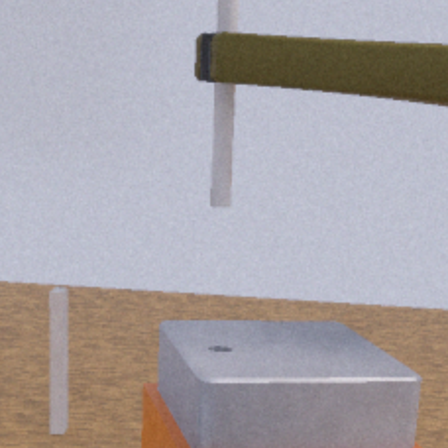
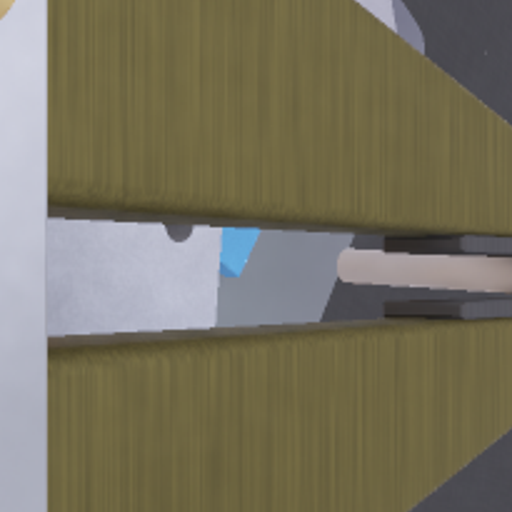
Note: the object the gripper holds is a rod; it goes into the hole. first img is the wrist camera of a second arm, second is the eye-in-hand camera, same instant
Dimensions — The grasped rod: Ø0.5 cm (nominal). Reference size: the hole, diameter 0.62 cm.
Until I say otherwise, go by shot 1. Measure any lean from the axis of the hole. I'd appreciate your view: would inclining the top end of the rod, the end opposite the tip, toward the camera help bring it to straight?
Yes
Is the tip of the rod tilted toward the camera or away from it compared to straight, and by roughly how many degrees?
Toward the camera, 1.8°
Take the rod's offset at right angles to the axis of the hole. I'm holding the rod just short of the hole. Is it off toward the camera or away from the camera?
It's off away from the camera.
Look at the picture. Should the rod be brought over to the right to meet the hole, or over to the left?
right
